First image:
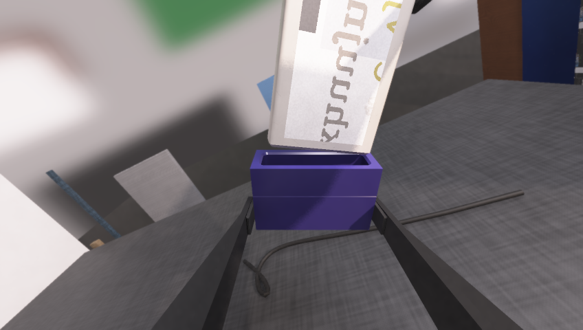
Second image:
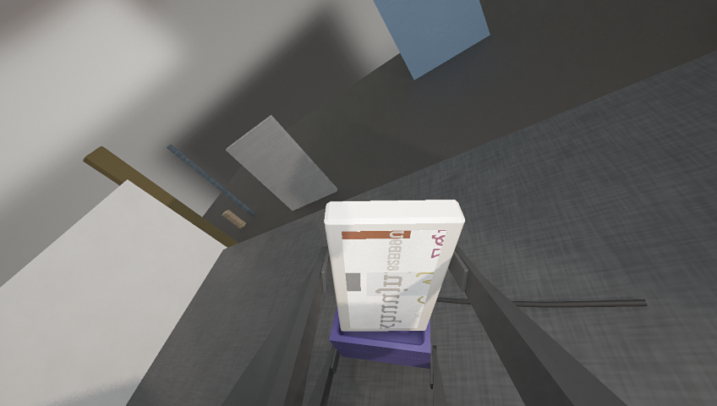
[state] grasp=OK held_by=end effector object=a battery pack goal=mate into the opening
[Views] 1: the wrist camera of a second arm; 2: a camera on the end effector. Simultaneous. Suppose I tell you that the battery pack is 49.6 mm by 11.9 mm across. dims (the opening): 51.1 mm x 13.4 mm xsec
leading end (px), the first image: (318, 148)
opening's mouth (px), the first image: (314, 158)
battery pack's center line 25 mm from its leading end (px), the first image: (329, 94)
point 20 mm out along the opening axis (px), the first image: (316, 117)
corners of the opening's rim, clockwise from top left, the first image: (263, 152), (362, 152), (370, 164), (260, 164)
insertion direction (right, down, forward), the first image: [0.00, 0.88, 0.47]
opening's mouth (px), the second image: (379, 327)
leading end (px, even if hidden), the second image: (382, 321)
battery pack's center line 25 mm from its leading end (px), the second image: (384, 301)
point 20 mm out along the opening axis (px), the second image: (375, 314)
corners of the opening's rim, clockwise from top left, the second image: (341, 312), (423, 320), (423, 344), (337, 333)
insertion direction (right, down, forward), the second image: [0.18, 0.67, 0.72]
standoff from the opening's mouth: 5 mm
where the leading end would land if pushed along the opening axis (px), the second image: (383, 324)
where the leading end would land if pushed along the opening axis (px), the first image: (318, 156)

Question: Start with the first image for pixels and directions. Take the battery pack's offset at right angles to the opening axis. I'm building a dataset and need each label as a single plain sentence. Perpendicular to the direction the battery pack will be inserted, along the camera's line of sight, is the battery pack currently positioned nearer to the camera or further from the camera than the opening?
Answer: It is positioned further from the camera.

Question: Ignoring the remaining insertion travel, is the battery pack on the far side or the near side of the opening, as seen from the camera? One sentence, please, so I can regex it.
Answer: It is on the far side.

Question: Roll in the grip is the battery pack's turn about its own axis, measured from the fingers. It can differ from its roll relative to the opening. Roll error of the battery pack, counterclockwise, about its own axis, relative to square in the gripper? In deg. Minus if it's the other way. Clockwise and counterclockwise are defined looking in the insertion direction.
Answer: 0

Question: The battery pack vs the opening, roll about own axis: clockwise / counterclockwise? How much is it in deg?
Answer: counterclockwise, 10°

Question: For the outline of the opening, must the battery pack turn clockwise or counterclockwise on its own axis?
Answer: clockwise

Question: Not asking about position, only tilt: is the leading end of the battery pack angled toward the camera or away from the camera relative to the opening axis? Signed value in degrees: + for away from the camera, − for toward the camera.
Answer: -7

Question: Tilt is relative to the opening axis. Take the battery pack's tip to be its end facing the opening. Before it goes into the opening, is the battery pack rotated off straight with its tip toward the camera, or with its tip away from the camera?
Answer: It's rotated with its tip toward the camera.
